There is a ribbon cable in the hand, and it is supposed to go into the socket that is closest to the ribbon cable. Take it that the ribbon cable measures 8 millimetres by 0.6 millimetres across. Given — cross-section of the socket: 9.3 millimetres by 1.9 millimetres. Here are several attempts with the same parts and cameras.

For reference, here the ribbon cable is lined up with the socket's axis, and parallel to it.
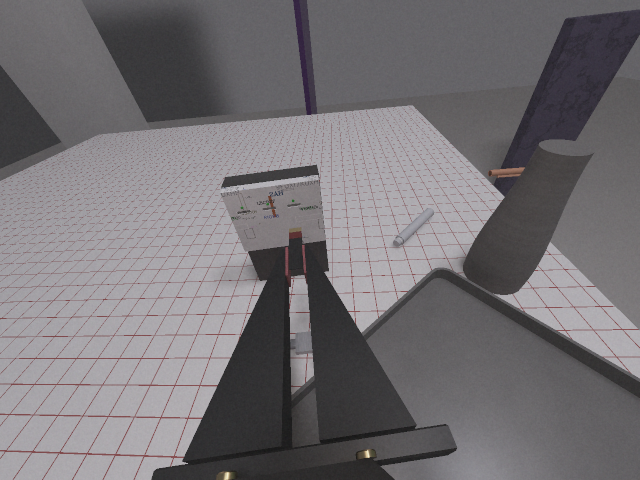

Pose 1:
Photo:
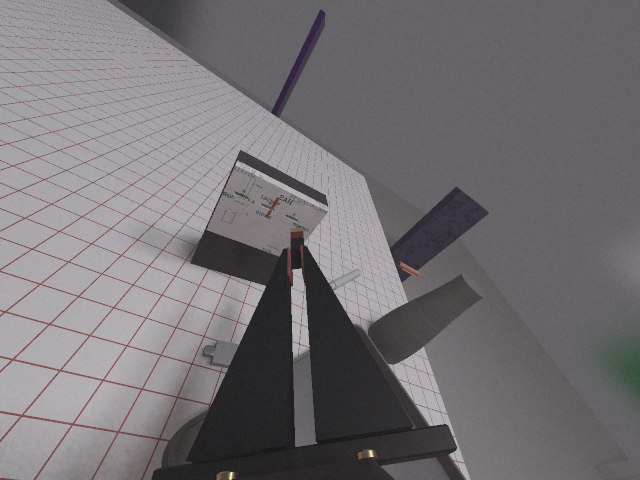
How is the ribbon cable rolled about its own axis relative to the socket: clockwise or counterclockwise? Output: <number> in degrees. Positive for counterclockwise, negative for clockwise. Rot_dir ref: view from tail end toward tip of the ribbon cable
36
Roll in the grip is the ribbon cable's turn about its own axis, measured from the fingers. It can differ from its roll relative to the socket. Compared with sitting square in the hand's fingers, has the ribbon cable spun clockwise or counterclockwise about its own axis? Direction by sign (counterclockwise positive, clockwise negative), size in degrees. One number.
-3
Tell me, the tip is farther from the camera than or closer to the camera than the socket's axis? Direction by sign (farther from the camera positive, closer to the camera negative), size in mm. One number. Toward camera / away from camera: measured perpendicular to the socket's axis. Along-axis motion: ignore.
-5.4
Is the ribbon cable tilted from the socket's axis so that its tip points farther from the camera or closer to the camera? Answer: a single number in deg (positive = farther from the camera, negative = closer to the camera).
0
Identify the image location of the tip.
x=296, y=228
